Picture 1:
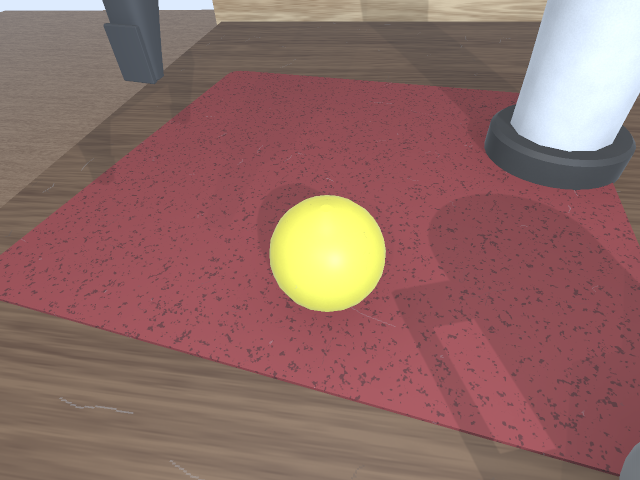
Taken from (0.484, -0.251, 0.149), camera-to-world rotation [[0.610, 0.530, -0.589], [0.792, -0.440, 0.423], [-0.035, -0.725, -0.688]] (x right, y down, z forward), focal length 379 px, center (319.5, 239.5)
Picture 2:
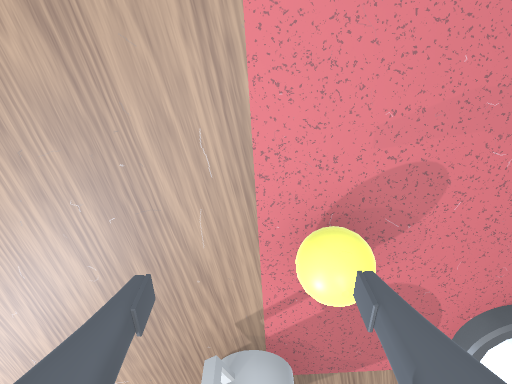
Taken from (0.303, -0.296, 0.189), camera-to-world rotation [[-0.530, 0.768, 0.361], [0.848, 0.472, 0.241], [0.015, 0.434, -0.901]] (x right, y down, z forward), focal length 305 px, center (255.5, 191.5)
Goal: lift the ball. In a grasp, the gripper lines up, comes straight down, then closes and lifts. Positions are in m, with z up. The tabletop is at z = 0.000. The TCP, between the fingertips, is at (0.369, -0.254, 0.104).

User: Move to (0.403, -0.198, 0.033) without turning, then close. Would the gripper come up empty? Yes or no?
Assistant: Yes
